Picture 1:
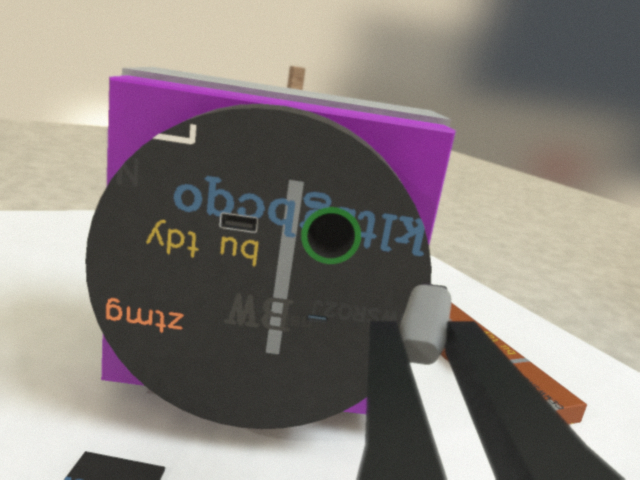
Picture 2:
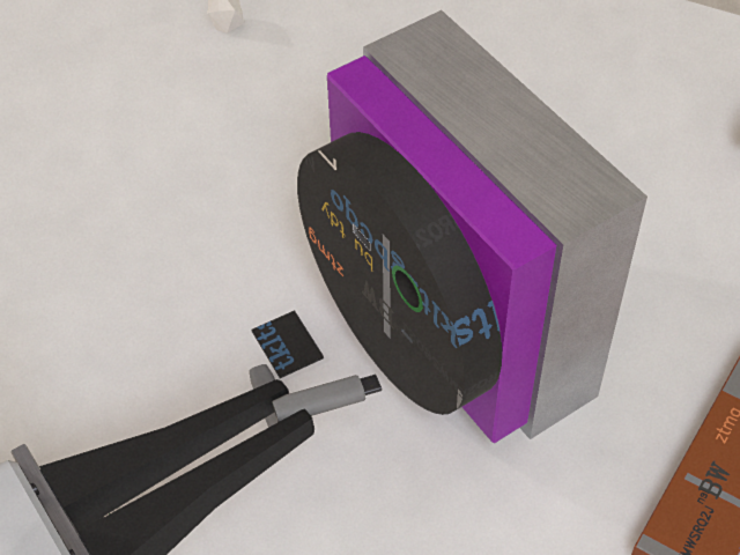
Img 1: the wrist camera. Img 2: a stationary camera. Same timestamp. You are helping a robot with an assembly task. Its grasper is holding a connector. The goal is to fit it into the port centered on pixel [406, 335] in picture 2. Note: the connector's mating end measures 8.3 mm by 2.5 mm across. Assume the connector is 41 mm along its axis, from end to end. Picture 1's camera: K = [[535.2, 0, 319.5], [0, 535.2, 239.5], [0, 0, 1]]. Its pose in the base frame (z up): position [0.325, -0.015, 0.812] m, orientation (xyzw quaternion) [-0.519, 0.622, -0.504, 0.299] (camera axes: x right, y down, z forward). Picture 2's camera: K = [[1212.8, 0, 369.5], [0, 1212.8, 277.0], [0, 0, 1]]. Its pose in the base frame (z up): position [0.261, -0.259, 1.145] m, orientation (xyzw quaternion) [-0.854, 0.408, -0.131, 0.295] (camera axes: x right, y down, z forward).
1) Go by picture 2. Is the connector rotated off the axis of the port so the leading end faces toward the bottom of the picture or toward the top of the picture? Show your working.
Leading end at (379, 382)
30 mm back along its center line: (303, 403)
If it were straight, that would be at (312, 421)
The difference has a component of 19.5 px toward the top of the picture
At about 2.67 px/mm, that's 19.5 / 2.67 = 7.3 mm
Its rear end leans asin(7.3 / 30) = 14° that way, so its leading end points toward the bottom of the picture
So: down
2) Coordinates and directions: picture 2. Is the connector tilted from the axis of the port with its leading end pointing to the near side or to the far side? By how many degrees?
near side, 9 degrees
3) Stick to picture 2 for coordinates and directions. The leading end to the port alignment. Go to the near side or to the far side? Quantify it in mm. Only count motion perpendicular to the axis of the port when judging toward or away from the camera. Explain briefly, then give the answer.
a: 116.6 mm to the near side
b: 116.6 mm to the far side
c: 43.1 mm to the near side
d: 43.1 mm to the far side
Picture 2: leading end at (379, 382), port at (406, 335)
Picture 1: leading end at (433, 287), port at (317, 318)
Let g be the gap along the axis, d the offset away from picture 2's camera, and s the offset downward in picture 2
s ≈ 10.7 mm
In picture 2 it looks 18.1 mm out along the axis: 0.94 g + 0.33 d = 18.1
In picture 1 it looks 34.4 mm across the axis (right is positive): -0.6 d + 0.8 s = 34.4
Solving: g = 34.4 mm, d = -43.1 mm
So: d
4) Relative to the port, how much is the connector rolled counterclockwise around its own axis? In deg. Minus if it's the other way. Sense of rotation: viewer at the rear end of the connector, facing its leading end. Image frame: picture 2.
+9
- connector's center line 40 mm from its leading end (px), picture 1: (418, 350)
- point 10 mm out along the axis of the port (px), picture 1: (317, 331)
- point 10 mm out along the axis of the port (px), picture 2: (387, 346)
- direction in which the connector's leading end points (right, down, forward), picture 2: [0.95, -0.26, 0.17]
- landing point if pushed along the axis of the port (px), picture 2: (451, 339)
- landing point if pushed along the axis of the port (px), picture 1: (414, 249)
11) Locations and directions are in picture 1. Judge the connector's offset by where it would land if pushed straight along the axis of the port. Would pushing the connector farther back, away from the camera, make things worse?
No
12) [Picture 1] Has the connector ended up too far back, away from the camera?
No
